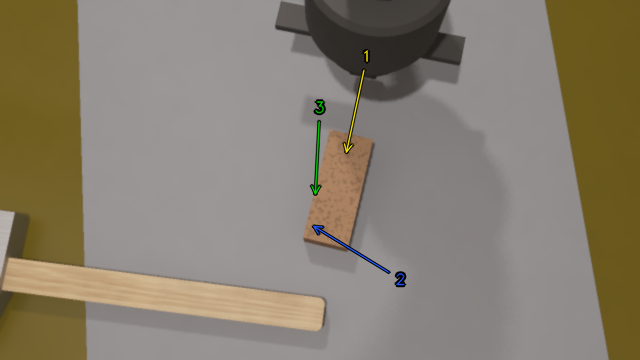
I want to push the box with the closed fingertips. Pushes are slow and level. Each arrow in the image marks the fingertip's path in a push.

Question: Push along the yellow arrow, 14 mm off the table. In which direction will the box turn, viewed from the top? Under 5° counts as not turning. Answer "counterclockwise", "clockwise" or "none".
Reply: none
